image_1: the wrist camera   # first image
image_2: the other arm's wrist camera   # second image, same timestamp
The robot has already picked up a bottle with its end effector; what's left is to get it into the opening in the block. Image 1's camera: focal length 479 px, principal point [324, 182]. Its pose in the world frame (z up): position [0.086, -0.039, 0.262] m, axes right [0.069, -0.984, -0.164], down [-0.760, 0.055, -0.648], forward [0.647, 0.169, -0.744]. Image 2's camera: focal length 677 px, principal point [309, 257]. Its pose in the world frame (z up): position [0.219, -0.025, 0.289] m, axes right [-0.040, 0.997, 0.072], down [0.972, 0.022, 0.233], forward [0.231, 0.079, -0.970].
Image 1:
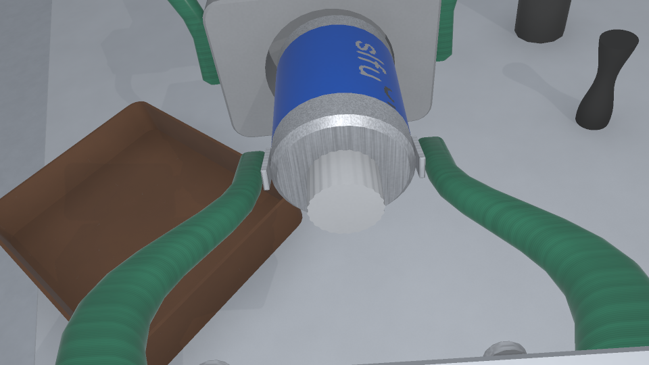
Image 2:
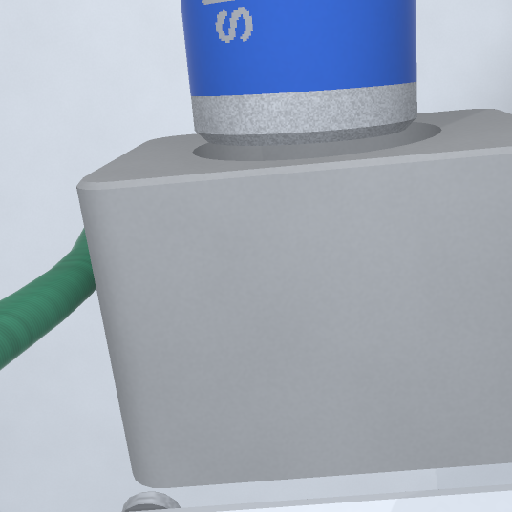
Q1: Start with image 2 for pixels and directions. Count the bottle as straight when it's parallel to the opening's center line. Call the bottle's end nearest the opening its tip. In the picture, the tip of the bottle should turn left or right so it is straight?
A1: right
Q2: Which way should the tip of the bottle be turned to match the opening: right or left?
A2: Right
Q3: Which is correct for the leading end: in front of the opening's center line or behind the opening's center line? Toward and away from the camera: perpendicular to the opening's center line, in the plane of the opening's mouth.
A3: In front
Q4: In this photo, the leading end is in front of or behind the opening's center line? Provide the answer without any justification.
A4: In front
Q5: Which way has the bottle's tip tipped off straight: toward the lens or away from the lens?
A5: Toward the lens, by 2°.
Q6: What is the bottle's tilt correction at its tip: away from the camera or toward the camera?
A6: The tip needs 2° away from the camera.
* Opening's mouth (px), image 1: [330, 71]
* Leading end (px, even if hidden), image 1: [334, 66]
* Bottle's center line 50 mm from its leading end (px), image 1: [342, 166]
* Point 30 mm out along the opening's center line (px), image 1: [336, 122]
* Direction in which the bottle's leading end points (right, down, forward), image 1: [-0.03, -0.73, 0.68]
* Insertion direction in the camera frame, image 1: [-0.05, -0.70, 0.71]
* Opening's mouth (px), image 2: [316, 138]
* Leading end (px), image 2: [306, 133]
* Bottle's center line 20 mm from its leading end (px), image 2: [299, 18]
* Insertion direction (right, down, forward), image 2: [0.09, 0.95, 0.30]
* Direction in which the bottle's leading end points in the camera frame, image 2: [0.06, 0.96, 0.27]
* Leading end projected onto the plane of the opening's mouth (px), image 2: [307, 140]
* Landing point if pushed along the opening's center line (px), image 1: [334, 63]
